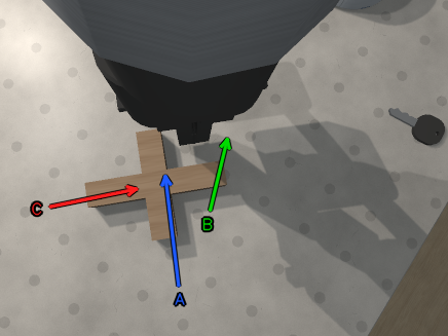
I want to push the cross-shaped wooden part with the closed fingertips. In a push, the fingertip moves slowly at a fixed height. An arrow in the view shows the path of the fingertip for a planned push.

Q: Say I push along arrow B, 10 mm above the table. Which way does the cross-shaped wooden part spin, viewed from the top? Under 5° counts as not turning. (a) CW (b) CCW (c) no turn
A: b
